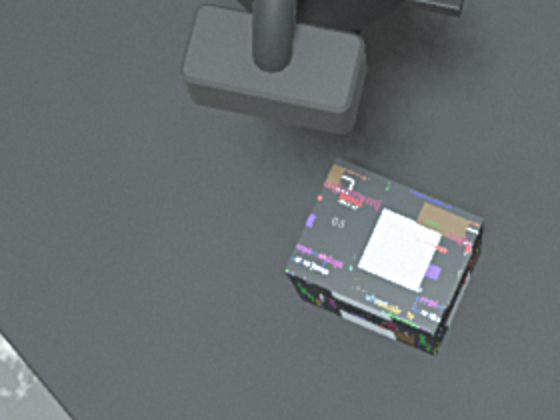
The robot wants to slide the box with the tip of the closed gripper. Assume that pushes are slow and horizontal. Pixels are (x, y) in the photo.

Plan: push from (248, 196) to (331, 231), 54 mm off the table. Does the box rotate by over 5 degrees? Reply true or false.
false
